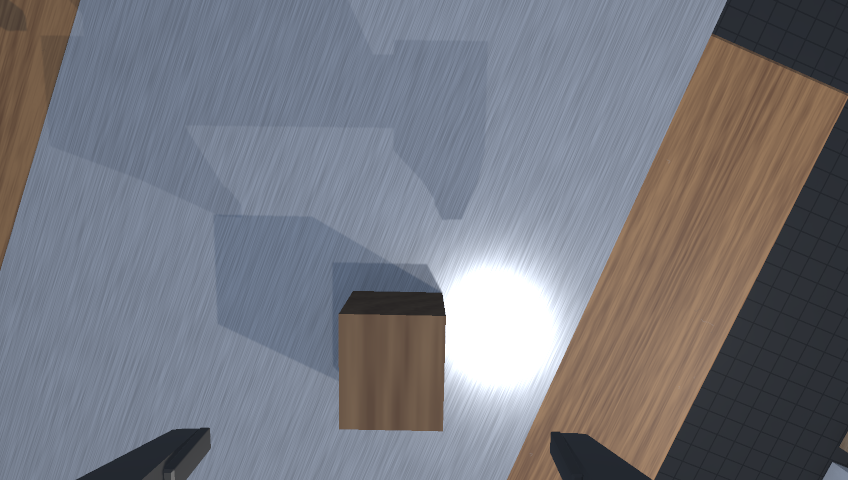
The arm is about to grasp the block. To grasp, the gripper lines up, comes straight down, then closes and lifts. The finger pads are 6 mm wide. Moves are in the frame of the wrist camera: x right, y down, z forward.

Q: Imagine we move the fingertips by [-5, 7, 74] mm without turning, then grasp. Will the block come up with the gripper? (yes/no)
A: no

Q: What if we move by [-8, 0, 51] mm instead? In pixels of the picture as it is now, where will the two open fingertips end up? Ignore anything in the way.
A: [250, 378] and [488, 381]

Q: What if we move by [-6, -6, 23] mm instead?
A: [226, 385] and [510, 388]

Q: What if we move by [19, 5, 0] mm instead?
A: [288, 455] and [626, 459]

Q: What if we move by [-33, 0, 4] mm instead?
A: [90, 430] and [416, 434]

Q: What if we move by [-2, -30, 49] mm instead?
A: [266, 293] and [506, 296]

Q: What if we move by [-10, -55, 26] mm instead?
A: [217, 217] and [495, 220]
